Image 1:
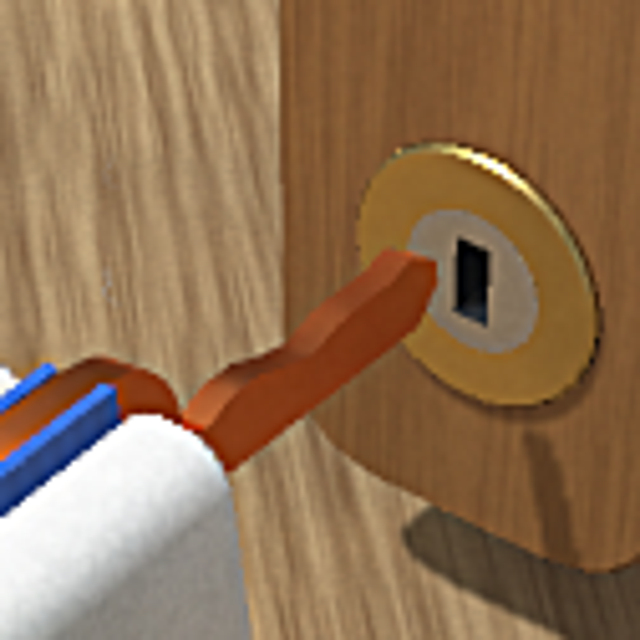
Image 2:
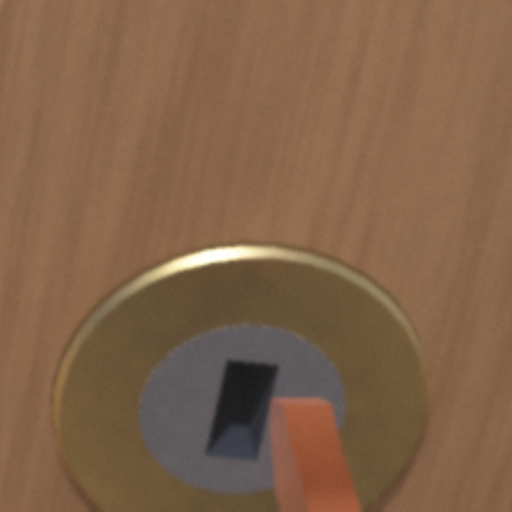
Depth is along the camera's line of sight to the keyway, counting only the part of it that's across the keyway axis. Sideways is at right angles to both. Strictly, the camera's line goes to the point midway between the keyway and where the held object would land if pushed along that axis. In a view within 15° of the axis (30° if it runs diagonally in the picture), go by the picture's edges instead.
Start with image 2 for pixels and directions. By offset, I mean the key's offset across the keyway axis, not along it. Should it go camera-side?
No.

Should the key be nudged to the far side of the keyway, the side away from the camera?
Yes

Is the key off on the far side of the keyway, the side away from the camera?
No

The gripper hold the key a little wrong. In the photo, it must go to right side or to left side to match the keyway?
Left side

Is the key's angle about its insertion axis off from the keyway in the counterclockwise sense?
Yes.

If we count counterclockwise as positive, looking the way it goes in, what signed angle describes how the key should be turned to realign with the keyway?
-7.3°

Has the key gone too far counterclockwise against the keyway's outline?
Yes
